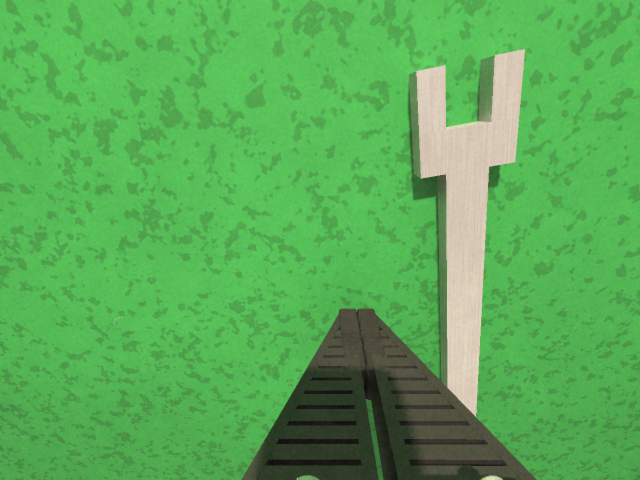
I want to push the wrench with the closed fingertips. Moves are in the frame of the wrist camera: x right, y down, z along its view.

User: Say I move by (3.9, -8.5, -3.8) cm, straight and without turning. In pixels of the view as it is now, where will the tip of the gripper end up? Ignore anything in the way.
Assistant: (501, 72)

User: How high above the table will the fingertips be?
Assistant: 0.4 cm

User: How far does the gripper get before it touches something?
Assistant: About 5.1 cm

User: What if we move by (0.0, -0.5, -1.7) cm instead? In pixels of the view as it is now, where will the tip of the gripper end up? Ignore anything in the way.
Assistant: (361, 322)

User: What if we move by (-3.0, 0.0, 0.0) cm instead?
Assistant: (285, 322)
